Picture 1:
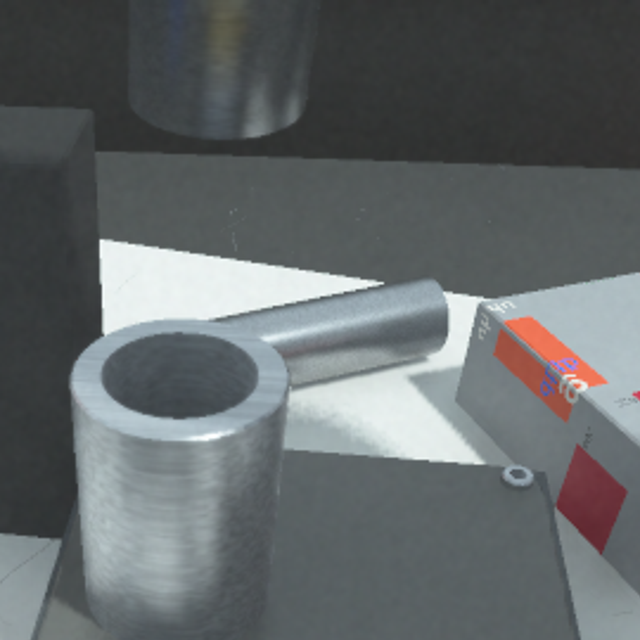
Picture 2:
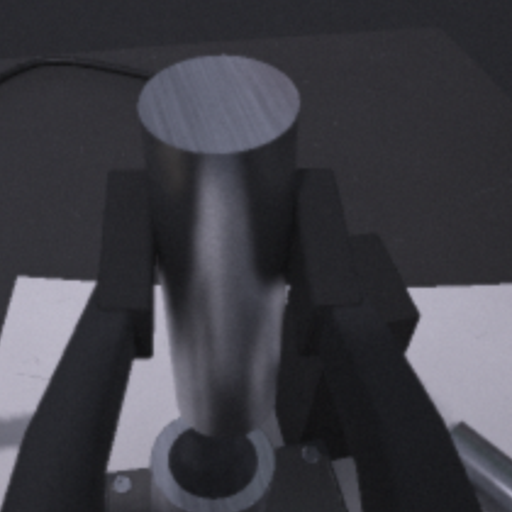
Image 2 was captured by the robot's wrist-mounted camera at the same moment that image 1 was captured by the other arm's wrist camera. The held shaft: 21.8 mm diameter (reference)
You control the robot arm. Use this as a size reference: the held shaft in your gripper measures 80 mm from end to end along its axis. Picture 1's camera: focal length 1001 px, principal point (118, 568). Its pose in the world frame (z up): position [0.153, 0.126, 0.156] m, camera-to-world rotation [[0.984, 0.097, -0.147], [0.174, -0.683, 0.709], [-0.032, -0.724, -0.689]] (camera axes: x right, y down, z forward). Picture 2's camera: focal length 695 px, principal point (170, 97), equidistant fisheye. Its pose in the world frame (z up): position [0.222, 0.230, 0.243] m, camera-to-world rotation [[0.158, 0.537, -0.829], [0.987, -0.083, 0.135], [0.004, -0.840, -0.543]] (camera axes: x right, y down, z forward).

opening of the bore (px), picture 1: (179, 373)
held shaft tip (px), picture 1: (216, 97)
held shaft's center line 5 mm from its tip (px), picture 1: (219, 55)
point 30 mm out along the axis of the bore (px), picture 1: (181, 175)
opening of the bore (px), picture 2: (213, 459)
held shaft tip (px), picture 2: (226, 394)
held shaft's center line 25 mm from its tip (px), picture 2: (224, 331)
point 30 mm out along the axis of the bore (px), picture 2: (219, 401)
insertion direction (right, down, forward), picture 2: [0.00, 0.84, 0.54]
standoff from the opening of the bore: 40 mm
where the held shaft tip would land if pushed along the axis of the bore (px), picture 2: (216, 473)
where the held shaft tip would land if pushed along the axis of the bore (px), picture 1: (207, 375)
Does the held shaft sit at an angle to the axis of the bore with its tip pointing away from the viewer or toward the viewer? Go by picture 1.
away
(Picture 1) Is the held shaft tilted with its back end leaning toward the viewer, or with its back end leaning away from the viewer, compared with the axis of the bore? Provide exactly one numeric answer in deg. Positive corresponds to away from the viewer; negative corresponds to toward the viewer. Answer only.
-5
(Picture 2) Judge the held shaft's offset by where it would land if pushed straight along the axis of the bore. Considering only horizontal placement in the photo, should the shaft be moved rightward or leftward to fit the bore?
It should be moved leftward.
